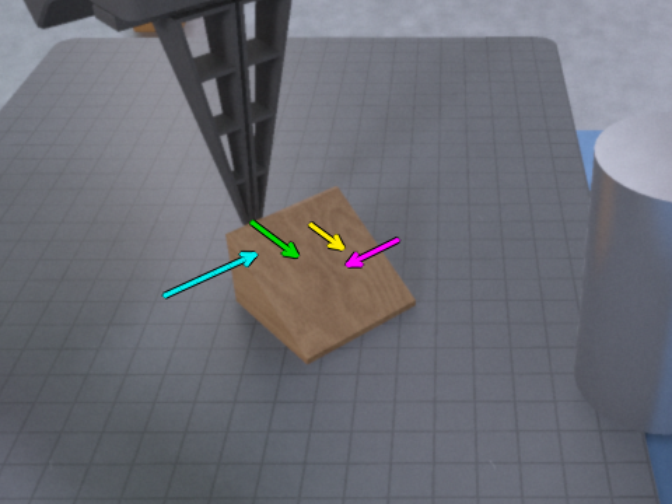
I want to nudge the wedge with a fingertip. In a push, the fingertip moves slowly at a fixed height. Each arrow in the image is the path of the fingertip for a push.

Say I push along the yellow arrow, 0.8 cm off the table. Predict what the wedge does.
It slides, and turns clockwise by about 15° (seen from above).
